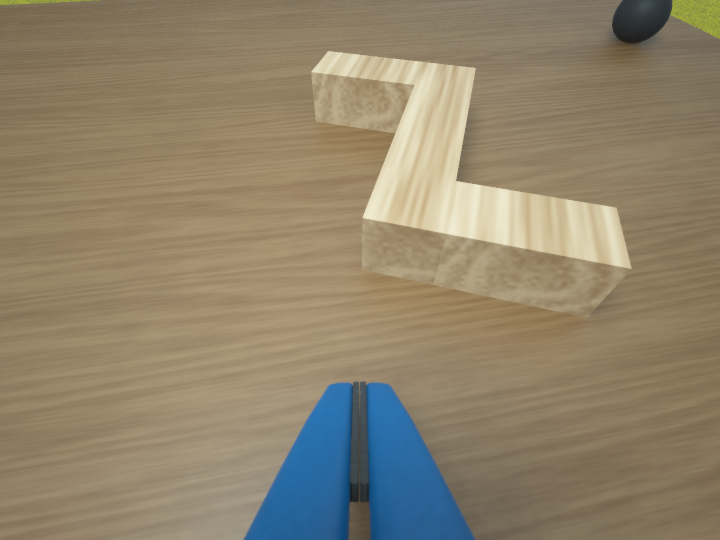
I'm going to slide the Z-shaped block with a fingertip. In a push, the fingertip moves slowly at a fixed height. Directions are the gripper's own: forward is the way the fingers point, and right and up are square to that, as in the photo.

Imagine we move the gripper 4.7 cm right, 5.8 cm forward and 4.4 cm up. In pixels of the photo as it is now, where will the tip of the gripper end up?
[480, 206]

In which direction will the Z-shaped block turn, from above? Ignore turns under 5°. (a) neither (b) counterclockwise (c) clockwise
b

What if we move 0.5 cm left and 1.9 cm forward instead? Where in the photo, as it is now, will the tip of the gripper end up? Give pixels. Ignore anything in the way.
[342, 355]

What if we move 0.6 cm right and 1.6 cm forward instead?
[379, 359]
